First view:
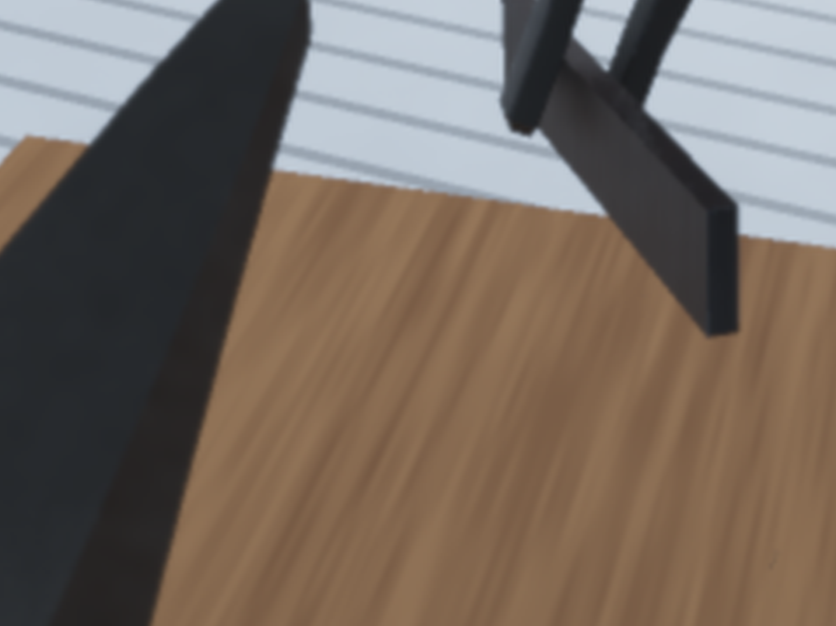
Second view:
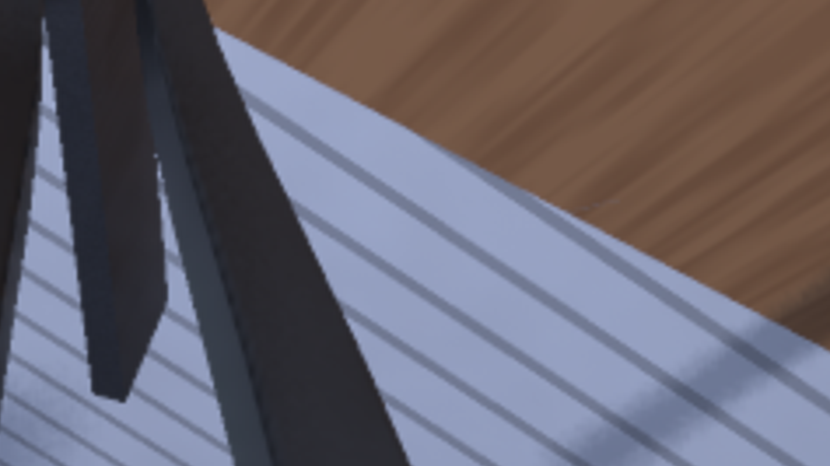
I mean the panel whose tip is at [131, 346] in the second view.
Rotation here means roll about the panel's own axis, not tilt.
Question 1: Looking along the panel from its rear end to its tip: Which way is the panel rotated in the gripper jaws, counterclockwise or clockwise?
Clockwise

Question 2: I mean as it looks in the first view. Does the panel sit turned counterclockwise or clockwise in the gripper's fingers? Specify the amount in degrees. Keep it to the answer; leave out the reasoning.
Counterclockwise, 22.5°

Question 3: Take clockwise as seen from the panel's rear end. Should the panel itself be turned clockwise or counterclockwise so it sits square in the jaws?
Counterclockwise

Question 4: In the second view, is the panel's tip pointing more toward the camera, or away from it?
Away

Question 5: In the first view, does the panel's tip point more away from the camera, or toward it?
Toward
